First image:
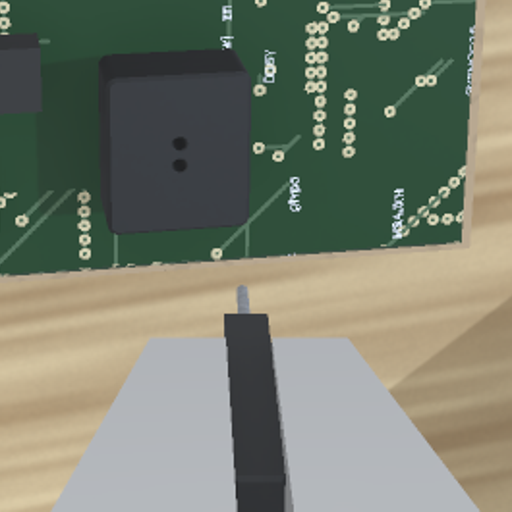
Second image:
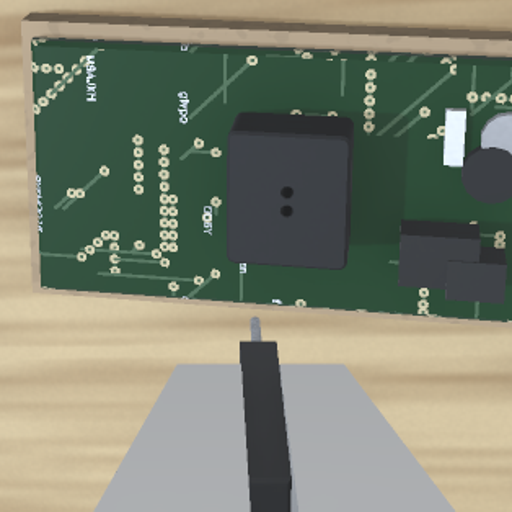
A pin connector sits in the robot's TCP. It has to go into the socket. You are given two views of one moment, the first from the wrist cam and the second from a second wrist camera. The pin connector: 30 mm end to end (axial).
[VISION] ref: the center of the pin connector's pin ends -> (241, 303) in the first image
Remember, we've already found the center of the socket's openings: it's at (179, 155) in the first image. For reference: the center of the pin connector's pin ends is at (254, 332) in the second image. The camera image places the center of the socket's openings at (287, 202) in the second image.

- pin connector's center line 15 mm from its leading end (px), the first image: (249, 398)
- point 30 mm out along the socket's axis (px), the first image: (232, 287)
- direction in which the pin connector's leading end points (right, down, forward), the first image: [0.00, -0.29, 0.96]
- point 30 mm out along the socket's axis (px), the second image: (260, 311)
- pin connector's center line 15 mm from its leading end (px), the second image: (261, 412)
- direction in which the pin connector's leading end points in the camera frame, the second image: [0.00, -0.29, 0.96]
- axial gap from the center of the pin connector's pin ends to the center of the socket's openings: 3.4 cm
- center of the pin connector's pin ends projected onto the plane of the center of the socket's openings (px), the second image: (286, 205)
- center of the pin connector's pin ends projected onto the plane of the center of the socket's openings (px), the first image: (180, 151)
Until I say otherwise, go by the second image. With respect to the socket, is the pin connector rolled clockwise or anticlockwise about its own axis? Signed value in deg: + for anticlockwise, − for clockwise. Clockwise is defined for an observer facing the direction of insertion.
0
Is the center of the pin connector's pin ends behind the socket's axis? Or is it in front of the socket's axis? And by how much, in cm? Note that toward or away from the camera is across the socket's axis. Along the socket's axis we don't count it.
0.0 cm
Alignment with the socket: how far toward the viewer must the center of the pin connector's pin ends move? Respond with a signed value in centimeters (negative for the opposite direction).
0.0
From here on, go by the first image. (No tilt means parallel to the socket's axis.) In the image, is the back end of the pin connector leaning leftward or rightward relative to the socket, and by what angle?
Leftward, 8°
